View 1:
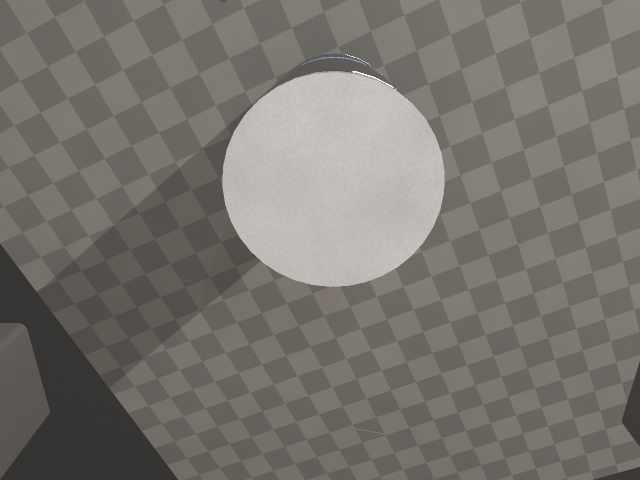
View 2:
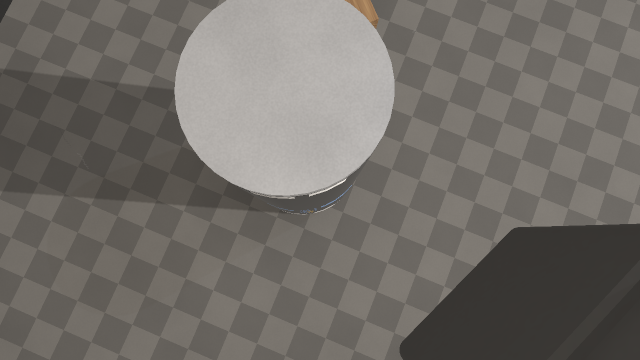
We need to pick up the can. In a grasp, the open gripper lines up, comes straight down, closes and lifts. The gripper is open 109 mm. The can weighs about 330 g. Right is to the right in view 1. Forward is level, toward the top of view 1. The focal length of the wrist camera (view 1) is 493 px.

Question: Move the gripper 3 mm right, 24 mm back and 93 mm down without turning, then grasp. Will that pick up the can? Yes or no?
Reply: No

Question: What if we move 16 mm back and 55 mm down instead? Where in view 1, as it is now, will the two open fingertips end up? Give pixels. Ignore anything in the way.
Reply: (151, 297) and (516, 301)

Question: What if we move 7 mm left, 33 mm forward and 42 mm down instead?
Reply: (77, 145) and (537, 146)
